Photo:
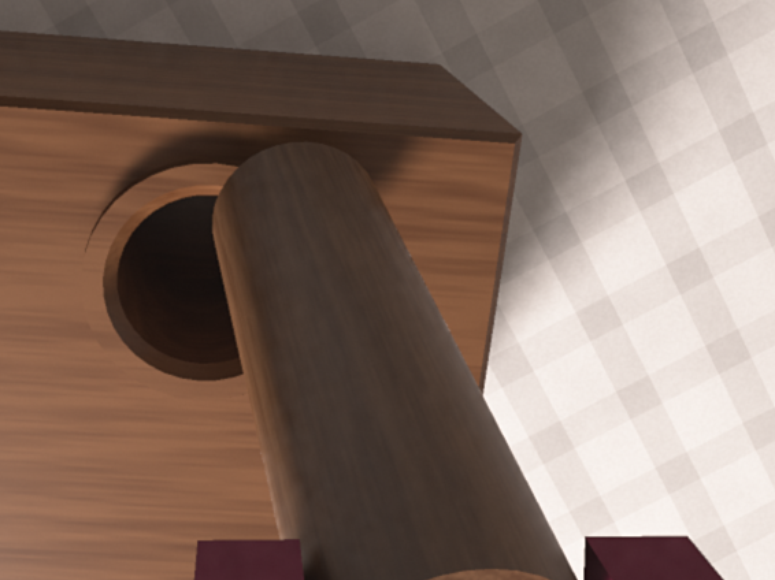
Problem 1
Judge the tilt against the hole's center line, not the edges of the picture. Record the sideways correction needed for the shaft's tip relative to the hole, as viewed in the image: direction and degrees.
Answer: Right, 2°
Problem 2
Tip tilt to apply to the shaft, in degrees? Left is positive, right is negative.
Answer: -2°
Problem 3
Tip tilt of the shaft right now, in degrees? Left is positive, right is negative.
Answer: +2°
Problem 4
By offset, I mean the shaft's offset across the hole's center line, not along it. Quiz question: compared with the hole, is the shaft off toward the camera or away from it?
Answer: Toward it
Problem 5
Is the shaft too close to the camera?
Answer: Yes.
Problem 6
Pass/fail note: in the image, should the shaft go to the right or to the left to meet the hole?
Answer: To the left
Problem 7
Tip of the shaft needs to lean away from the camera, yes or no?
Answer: Yes
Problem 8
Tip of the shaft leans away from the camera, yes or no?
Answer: No
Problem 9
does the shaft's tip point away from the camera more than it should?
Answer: no
